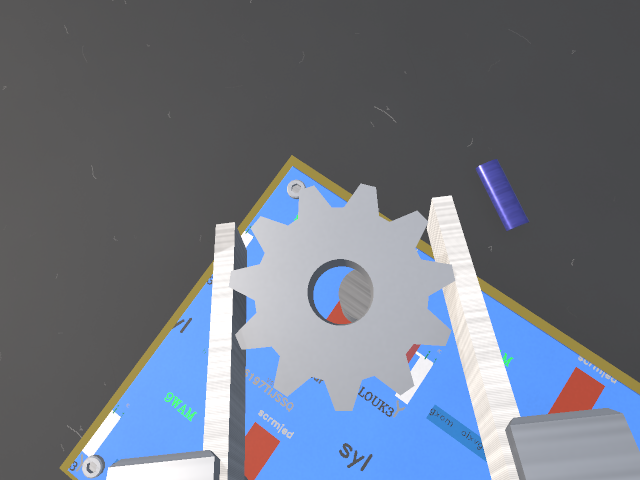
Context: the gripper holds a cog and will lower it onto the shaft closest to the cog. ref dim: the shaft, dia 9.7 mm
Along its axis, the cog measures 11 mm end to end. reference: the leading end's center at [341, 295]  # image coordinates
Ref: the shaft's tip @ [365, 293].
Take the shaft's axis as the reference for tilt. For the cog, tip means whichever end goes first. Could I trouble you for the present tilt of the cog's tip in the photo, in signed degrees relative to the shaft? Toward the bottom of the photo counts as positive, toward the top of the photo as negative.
-2°

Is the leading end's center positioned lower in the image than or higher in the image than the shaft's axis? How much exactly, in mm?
lower, 0.5 mm

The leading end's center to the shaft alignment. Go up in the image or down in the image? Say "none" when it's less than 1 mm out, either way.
none

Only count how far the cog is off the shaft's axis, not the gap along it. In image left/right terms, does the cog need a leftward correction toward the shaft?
No

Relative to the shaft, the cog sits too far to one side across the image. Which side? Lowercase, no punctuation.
left
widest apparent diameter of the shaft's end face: 54 px
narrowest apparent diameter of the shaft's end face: 53 px
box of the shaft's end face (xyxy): [338, 267, 391, 320]
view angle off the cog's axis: 3 deg
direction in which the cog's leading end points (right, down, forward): [0.07, 0.16, 0.98]

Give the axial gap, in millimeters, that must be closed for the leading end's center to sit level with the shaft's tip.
Can't tell exactly from nearly end-on: probably 0 to 10 mm. A look from the side would help.
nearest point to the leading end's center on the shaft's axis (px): [366, 292]
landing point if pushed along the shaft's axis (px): [342, 296]
